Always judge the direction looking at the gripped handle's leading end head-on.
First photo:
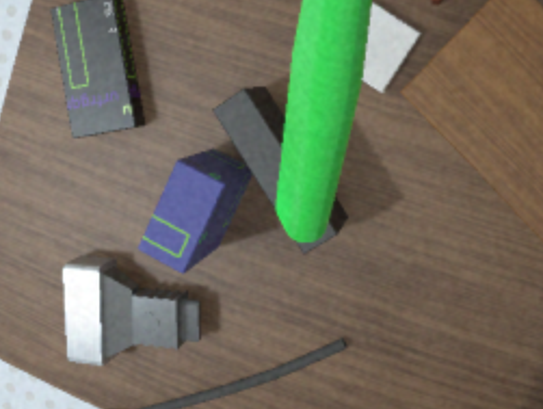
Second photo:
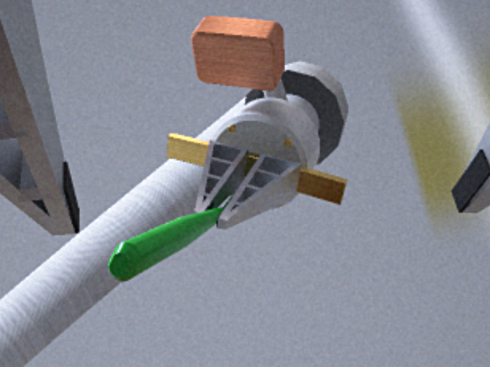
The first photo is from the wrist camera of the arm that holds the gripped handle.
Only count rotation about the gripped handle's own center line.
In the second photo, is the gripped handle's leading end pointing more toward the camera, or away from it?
toward
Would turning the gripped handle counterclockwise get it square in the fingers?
yes
